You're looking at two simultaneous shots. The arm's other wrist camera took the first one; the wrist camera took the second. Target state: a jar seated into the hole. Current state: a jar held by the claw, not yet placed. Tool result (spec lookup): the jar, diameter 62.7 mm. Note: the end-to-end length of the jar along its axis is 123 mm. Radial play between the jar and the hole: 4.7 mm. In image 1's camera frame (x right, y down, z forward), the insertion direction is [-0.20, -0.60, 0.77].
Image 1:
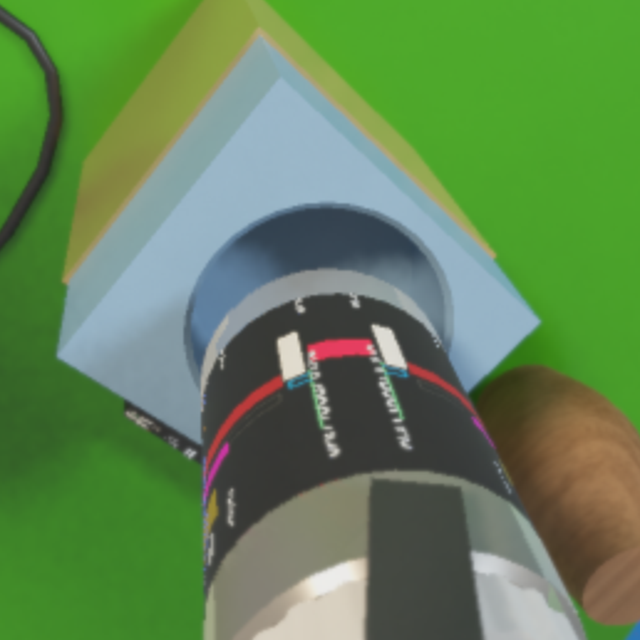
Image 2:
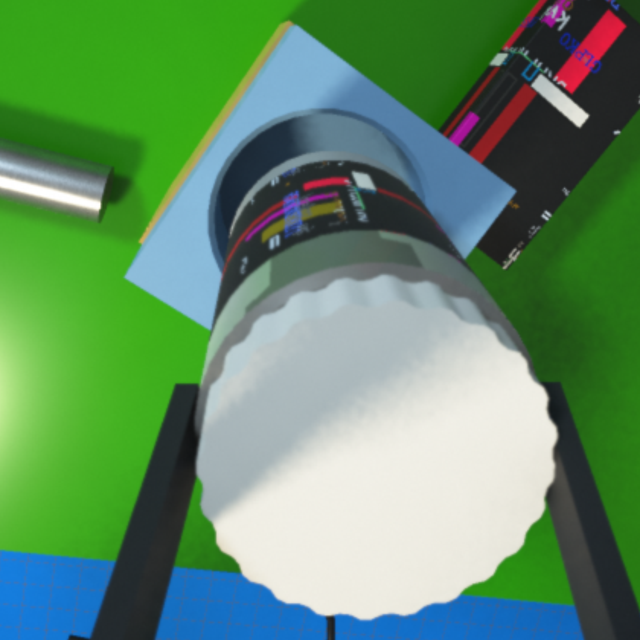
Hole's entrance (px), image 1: [322, 338]
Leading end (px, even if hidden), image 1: [324, 382]
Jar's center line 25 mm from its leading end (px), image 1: [336, 432]
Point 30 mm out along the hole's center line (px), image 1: [340, 392]
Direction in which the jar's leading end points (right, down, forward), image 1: [-0.17, -0.58, 0.80]
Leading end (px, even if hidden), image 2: [331, 250]
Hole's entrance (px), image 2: [322, 223]
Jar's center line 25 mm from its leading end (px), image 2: [337, 276]
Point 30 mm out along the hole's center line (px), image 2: [330, 245]
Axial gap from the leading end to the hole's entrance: 2.4 cm
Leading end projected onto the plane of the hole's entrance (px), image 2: [325, 232]
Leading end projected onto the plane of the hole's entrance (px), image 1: [311, 340]
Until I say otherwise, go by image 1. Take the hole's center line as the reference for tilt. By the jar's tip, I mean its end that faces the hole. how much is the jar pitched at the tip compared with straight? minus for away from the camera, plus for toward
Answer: -2°
